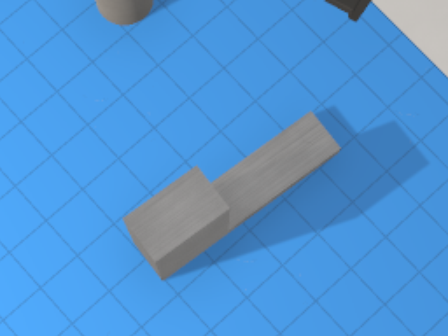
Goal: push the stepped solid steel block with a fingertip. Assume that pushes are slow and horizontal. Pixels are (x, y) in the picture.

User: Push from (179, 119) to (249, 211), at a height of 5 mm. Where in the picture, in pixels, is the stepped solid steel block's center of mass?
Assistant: (197, 215)

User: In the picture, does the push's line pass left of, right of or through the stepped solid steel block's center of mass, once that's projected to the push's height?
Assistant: Right of it

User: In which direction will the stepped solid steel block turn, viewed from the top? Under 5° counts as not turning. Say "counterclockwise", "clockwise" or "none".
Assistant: clockwise
